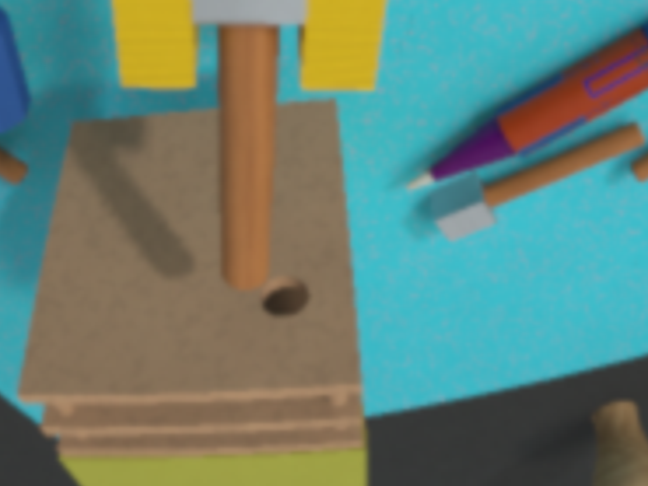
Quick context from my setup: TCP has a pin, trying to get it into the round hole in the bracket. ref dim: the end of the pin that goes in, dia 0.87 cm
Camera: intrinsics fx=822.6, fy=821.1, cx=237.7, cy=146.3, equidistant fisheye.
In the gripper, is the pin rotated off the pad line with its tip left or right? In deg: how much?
0 deg

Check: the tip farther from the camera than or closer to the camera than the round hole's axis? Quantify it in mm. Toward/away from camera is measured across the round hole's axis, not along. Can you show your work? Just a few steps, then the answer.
Tip at x=244, y=274, round hole at x=284, y=296
Gap along the axis ≈ 26.1 mm
Pushed straight in, it lands at x=260, y=346
Its miss has a component of 45.1 px closer to the camera
Scale that way ≈ 3.94 px/mm
Offset = 45.1 / 3.94 = 11.4 mm
Answer: 11.4 mm closer

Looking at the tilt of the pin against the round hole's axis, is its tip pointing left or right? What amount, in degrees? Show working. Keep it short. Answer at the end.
Tip at x=244, y=274
50 mm back along its center line: x=248, y=52
If it were straight, that would be at x=198, y=64
The difference has a component of 50.9 px right
At about 7.18 px/mm, that's 50.9 / 7.18 = 7.1 mm
Its rear end leans asin(7.1 / 50) = 8° that way, so its tip points left
Answer: 8 deg left

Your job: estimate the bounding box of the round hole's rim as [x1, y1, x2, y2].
[260, 276, 309, 317]

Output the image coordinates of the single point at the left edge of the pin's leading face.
x=226, y=276

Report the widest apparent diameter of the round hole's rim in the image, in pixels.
50

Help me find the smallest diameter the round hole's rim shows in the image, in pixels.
41

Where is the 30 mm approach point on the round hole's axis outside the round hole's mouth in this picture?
x=270, y=207

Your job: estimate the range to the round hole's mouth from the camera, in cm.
17.8 cm
